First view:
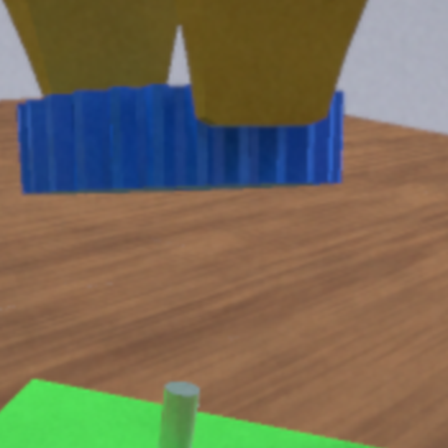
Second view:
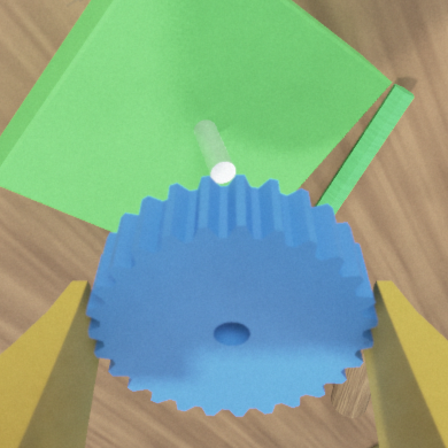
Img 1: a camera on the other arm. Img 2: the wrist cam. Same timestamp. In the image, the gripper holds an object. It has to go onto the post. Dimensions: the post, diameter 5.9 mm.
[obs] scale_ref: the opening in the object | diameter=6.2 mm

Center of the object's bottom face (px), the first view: [179, 189]
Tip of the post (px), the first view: [182, 388]
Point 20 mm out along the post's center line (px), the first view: [198, 268]
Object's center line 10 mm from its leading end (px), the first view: [178, 118]
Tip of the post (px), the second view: [223, 172]
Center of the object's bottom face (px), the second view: [231, 278]
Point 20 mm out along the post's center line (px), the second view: [247, 228]
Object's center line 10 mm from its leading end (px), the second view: [231, 323]
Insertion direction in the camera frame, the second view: [-0.25, -0.51, 0.82]
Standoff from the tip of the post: 30.6 mm
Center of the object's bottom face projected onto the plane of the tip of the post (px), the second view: [198, 183]
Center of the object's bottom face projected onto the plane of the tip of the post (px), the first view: [157, 375]
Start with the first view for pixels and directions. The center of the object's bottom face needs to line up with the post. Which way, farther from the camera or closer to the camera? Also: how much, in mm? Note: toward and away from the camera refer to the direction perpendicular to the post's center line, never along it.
Closer, 4.3 mm
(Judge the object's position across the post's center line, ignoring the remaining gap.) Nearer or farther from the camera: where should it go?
nearer
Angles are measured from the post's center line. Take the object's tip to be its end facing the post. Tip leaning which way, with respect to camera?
Toward the camera.
